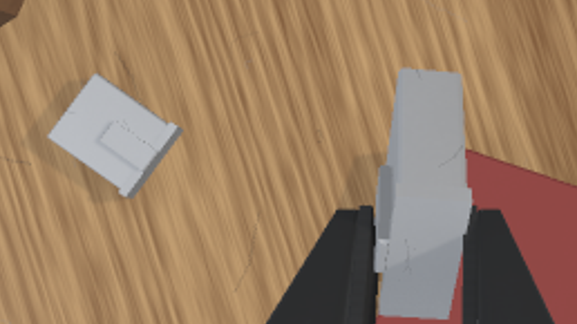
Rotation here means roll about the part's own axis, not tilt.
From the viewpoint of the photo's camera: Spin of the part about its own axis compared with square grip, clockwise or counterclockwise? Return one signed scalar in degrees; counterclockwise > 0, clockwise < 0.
-9
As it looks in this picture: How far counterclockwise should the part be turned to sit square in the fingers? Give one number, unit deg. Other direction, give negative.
9
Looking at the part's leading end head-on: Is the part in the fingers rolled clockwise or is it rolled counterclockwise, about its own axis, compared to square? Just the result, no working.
Counterclockwise
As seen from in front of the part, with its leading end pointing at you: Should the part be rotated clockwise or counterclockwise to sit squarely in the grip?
Clockwise
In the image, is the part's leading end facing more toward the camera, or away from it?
Away
